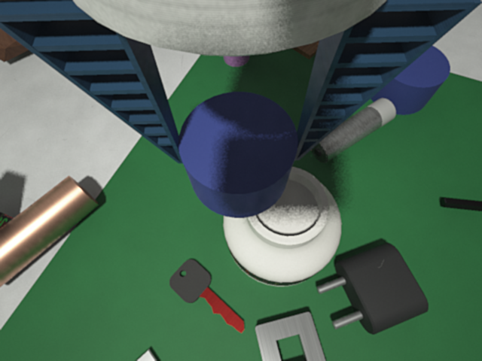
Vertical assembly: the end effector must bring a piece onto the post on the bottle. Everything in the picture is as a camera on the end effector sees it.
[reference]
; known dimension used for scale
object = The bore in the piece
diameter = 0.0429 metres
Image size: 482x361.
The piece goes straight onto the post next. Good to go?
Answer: Not yet. Move the piece 24.9 mm right and 9.6 mm to the near side. Then guide it straight on.
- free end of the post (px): [287, 202]
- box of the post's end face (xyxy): [246, 167, 328, 242]
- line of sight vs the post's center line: 23 degrees
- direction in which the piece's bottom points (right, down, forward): [0.01, 0.41, 0.91]
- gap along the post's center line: 10.1 mm
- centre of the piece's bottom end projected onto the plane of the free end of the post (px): [239, 180]
